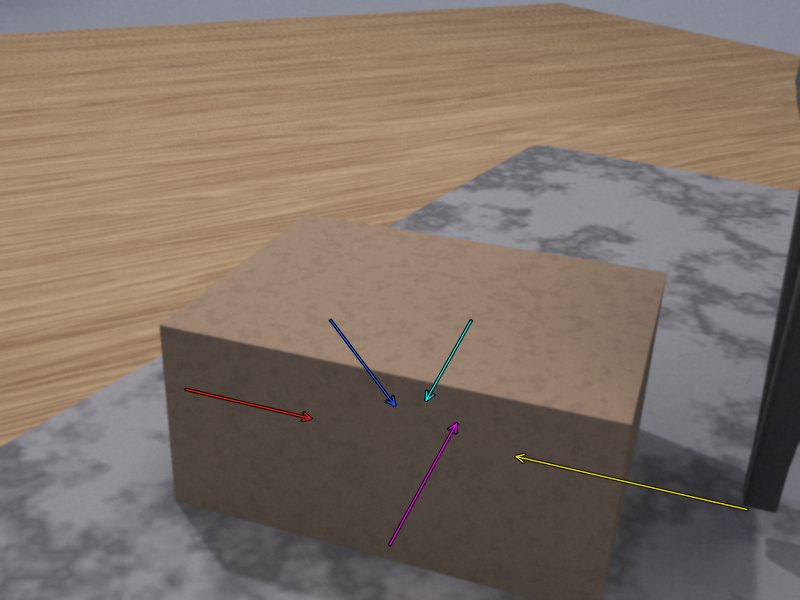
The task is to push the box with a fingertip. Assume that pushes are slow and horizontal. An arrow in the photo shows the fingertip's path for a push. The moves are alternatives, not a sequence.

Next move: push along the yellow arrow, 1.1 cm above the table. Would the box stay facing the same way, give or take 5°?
Yes.

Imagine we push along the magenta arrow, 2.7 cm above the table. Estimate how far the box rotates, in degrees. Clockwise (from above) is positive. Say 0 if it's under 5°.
-12

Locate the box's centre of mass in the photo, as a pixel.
(428, 383)

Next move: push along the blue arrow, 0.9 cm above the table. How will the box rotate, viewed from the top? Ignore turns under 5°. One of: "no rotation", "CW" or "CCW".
CCW
